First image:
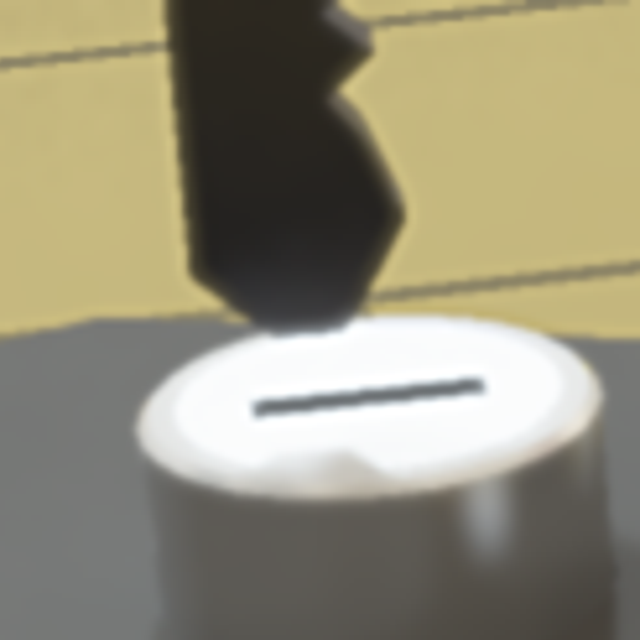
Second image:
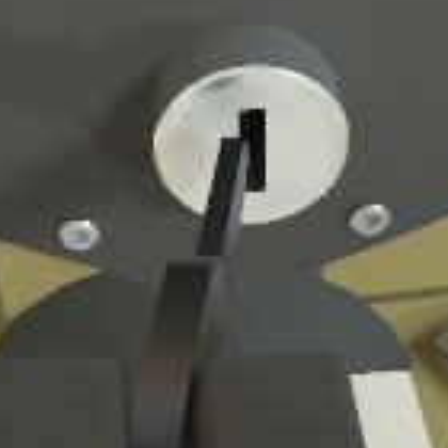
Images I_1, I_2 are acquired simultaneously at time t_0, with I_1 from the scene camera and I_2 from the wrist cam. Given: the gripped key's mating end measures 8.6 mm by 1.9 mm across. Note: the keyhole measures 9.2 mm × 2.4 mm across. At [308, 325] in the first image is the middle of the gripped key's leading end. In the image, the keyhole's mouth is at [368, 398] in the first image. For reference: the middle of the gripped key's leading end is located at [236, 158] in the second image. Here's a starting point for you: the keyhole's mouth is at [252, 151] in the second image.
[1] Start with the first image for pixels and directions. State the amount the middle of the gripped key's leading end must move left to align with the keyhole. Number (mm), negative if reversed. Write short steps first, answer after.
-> Tip at [308, 325], keyhole at [368, 398]
Gap along the axis ≈ 3.8 mm
Pushed straight in, it lands at [318, 419]
Its miss has a component of 52.3 px left
Scale that way ≈ 26.41 px/mm
Offset = 52.3 / 26.41 = 2.0 mm
=> -2.0
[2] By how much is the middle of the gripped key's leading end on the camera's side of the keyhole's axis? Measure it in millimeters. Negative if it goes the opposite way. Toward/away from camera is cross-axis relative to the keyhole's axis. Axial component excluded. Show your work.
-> The first image: tip at [308, 325], keyhole at [368, 398]
The second image: tip at [236, 158], keyhole at [252, 151]
Let g be the gap along the axis, d the offset away from the first image's camera, and s the offset to the right in the first image
s ≈ -2.0 mm
In the first image it looks 2.9 mm out along the axis: 0.93 g + 0.36 d = 2.9
In the second image it looks -1.4 mm across the axis (right is positive): 0.99 d - 0.14 s = -1.4
Solving: g = 3.8 mm, d = -1.7 mm
=> 1.7
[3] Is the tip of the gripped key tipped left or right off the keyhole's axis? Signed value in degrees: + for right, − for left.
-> -1
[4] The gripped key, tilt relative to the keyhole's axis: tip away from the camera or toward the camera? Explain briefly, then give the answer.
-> If it were straight, the gripped key would be seen about 69° from end-on
It's seen about 59° from end-on
Its back end leans 69 - 59 = 10° toward the camera, so its tip points away from the camera
=> Away
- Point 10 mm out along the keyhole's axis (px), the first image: [343, 147]
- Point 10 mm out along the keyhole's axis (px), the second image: [261, 220]
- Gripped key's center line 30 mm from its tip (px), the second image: [182, 420]
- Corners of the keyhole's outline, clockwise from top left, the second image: [237, 109], [265, 108], [265, 190], [239, 192]
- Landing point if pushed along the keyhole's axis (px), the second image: [233, 133]
